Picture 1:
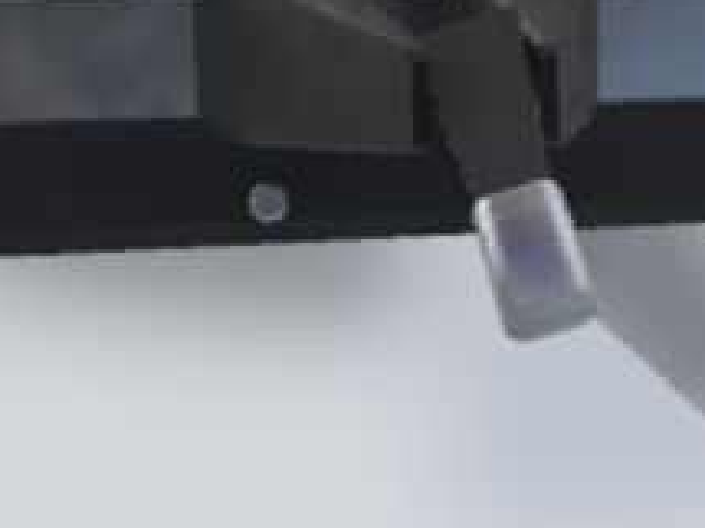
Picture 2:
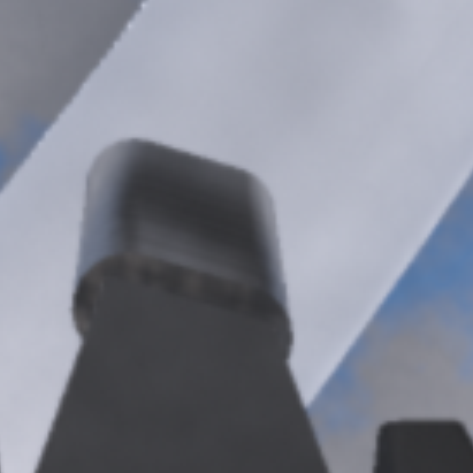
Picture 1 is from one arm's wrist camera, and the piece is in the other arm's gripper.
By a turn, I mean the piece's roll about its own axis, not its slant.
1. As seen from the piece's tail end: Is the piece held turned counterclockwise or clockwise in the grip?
clockwise
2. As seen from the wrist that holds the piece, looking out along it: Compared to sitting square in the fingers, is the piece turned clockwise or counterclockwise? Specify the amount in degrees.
clockwise, 19 deg
